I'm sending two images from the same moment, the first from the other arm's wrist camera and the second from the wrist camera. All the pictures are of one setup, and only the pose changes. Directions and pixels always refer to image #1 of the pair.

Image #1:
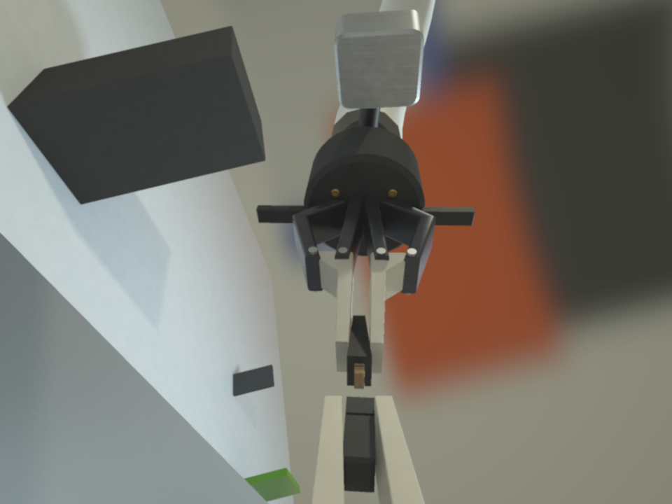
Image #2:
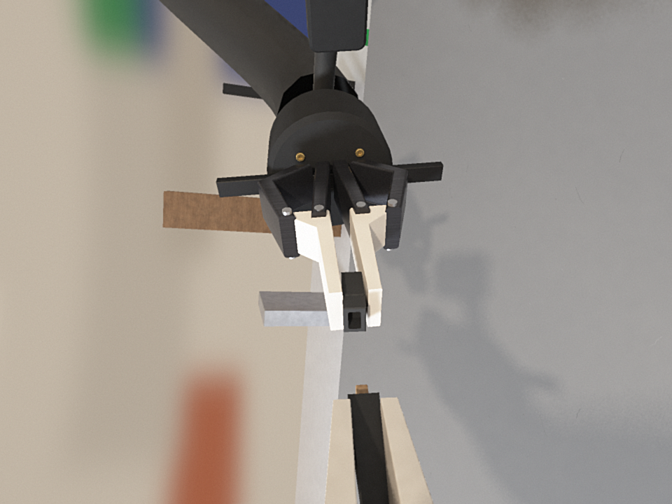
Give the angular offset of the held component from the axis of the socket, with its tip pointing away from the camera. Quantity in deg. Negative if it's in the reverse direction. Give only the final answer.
-0.2
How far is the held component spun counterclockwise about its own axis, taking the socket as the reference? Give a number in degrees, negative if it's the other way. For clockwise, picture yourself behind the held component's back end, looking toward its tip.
0.0
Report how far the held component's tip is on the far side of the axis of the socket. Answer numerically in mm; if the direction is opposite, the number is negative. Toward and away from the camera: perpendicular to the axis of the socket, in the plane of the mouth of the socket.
8
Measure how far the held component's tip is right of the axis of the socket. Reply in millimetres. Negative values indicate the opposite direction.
-1
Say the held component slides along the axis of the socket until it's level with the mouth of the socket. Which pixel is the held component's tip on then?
[357, 432]

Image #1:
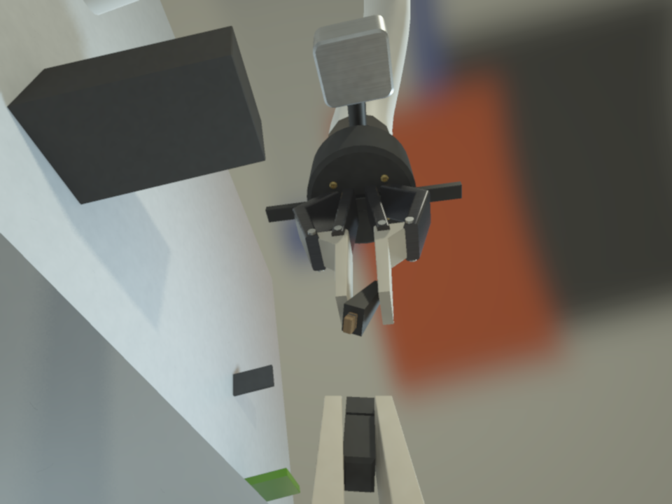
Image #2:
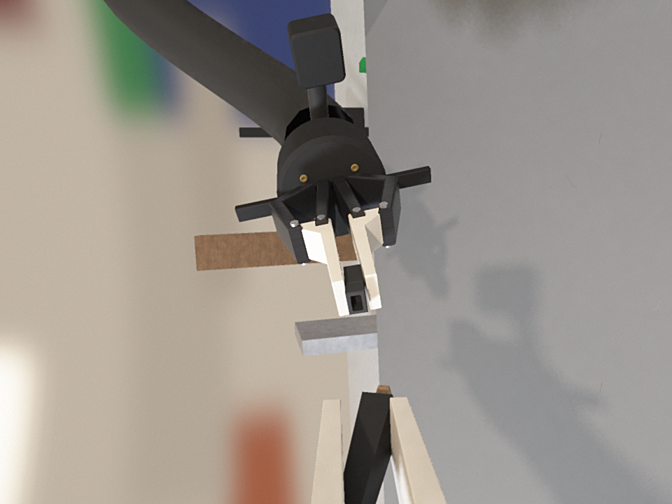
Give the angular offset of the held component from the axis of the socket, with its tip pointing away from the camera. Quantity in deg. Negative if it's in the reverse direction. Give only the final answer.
-0.5
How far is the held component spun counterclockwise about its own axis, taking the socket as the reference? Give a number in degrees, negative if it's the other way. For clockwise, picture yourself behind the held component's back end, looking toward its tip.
4.8
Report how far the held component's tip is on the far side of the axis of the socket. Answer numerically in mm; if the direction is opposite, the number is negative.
0
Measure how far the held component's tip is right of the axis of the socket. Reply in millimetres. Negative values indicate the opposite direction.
-7
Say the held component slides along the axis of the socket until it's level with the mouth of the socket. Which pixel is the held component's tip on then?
[339, 410]

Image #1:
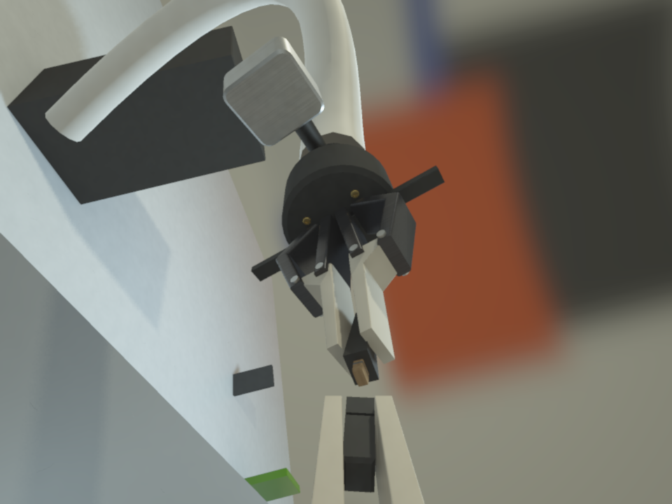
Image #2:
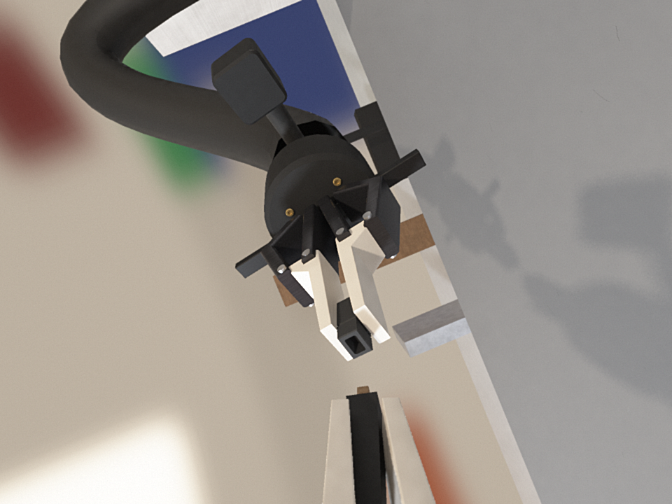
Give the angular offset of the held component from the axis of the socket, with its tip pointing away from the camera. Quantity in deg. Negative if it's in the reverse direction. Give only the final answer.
0.0
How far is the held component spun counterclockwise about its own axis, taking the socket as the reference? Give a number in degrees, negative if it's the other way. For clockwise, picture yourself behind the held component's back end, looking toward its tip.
-19.9
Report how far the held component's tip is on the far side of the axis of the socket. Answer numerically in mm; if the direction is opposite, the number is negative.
3
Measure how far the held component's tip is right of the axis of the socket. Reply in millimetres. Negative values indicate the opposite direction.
0
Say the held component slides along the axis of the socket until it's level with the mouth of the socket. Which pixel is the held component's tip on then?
[359, 420]
